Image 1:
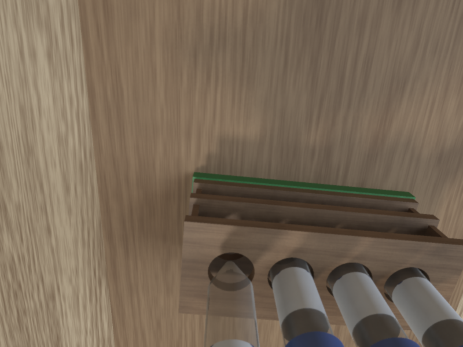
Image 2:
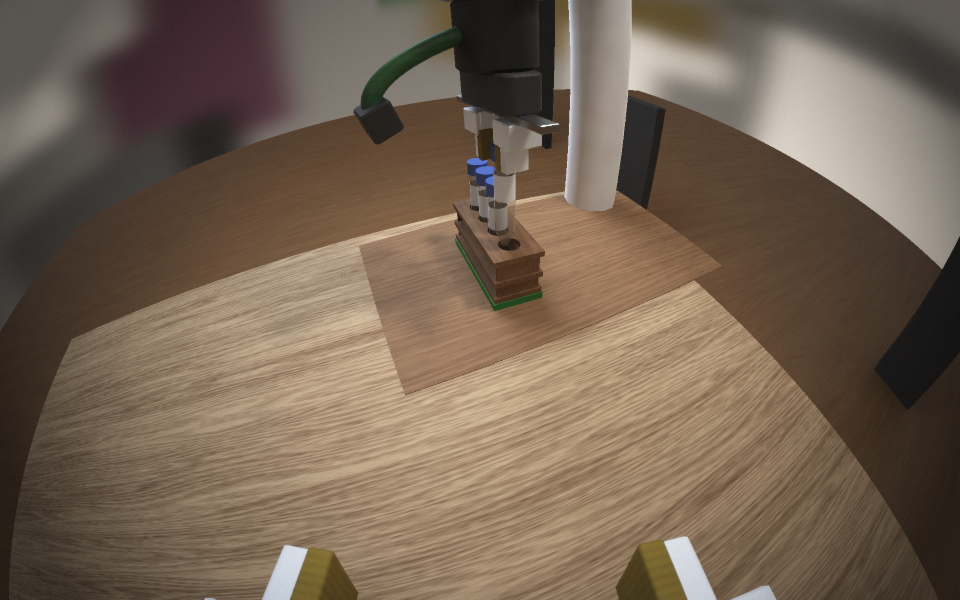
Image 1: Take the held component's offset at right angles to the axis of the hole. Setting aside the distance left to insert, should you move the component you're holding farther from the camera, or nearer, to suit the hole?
Farther
